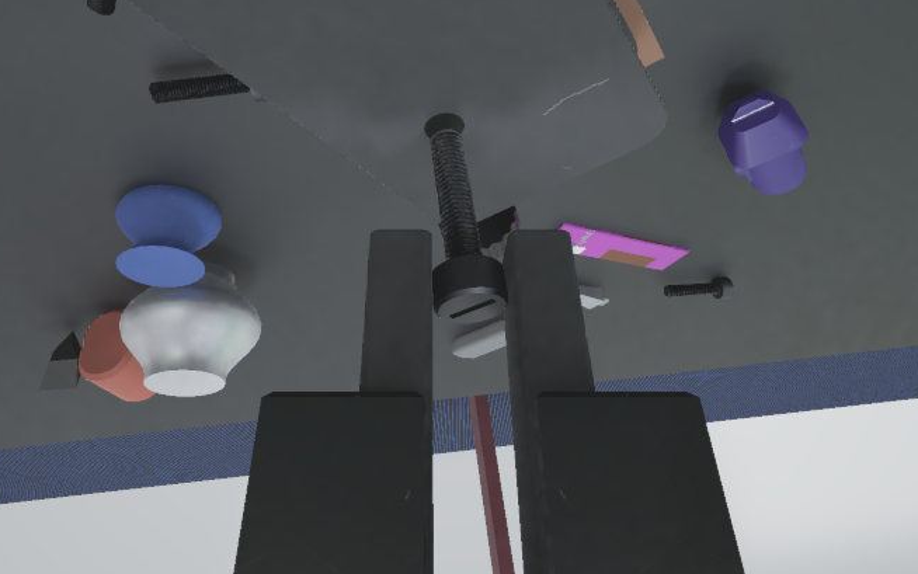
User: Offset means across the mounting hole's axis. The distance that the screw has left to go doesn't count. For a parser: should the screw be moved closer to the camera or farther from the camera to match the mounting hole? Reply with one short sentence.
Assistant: It should be moved closer to the camera.
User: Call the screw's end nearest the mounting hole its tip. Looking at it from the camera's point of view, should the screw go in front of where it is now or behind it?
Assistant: front
